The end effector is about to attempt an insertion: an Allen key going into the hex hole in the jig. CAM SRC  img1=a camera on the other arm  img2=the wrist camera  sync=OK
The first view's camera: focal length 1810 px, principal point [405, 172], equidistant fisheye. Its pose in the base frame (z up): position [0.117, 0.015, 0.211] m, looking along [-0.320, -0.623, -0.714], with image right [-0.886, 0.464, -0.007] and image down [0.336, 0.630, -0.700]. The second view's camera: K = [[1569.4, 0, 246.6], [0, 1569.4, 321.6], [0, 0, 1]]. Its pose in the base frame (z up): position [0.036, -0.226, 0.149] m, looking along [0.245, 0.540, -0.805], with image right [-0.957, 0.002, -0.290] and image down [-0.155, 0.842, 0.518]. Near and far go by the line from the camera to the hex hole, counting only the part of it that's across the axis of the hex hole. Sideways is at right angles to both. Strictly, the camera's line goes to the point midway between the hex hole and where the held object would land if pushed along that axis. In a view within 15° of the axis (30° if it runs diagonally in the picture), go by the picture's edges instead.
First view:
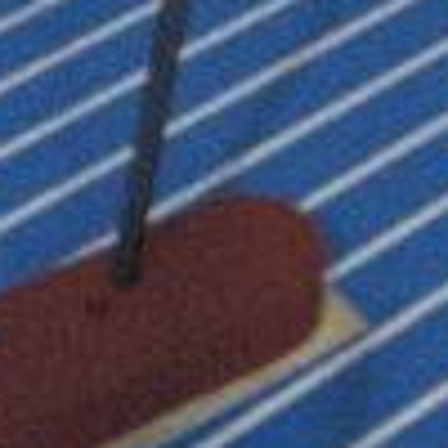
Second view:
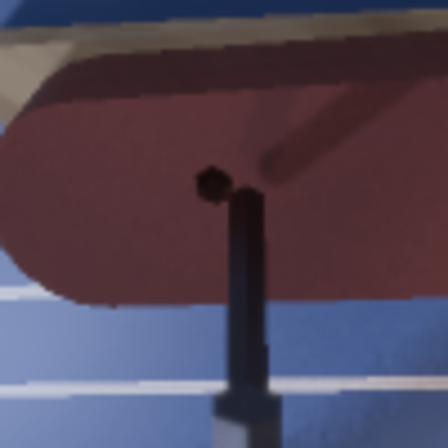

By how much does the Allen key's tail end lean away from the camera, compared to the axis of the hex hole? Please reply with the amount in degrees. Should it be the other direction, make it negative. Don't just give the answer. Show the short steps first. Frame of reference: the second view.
Leading end at [247, 201]
30 mm back along its center line: [247, 364]
If it were straight, that would be at [172, 366]
The difference has a component of 28.6 px towards the camera
At about 9.87 px/mm, that's 28.6 / 9.87 = 2.9 mm
Its tail end leans asin(2.9 / 30) = 6° that way, so its leading end points away from the camera
So: -6
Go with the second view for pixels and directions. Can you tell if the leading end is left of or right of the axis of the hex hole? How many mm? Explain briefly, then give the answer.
Leading end at [247, 201], hex hole at [214, 185]
Gap along the axis ≈ 2.7 mm
Pushed straight in, it lands at [252, 189]
Its miss has a component of 35.8 px right
Scale that way ≈ 10.0 px/mm
Offset = 35.8 / 10.0 = 3.6 mm
So: right, 3.6 mm
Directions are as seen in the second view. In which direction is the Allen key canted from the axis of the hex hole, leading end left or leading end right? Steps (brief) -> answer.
Leading end at [247, 201]
30 mm back along its center line: [247, 364]
If it were straight, that would be at [172, 366]
The difference has a component of 66.3 px right
At about 12.14 px/mm, that's 66.3 / 12.14 = 5.5 mm
Its tail end leans asin(5.5 / 30) = 11° that way, so its leading end points left
So: left
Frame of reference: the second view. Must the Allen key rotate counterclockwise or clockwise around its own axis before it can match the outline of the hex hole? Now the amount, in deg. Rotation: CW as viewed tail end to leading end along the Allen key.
Hard to tell from this view: probably between 3° clockwise and 28° counterclockwise. A closer look or another angle would help.
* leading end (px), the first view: [121, 284]
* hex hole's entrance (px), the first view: [97, 305]
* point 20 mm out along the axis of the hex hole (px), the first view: [89, 203]
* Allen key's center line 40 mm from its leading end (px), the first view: [166, 51]
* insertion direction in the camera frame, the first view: [-0.06, 0.74, 0.67]
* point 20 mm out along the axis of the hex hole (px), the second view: [165, 284]
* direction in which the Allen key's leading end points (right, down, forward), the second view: [0.00, -0.51, 0.86]
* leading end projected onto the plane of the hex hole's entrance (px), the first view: [122, 297]
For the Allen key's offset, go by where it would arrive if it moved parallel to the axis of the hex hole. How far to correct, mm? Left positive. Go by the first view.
3.7 mm
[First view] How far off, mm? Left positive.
-3.7 mm
